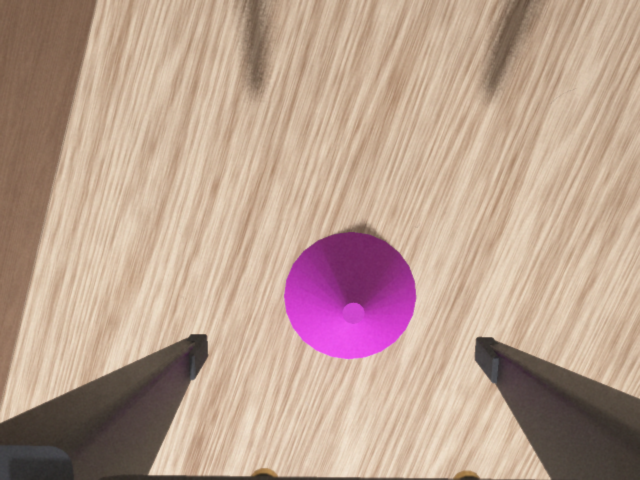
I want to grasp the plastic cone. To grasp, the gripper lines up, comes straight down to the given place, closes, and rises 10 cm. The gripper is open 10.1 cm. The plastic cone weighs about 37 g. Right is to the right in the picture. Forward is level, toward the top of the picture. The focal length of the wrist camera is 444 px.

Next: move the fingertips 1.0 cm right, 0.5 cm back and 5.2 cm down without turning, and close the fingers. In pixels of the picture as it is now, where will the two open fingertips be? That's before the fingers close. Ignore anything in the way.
[255, 311] and [458, 313]

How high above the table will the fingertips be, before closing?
2.1 cm

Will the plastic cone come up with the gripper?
No.

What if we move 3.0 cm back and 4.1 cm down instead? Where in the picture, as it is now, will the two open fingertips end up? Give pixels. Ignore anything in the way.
[232, 369] and [441, 371]

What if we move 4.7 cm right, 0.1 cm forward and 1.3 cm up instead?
[333, 359] and [623, 362]
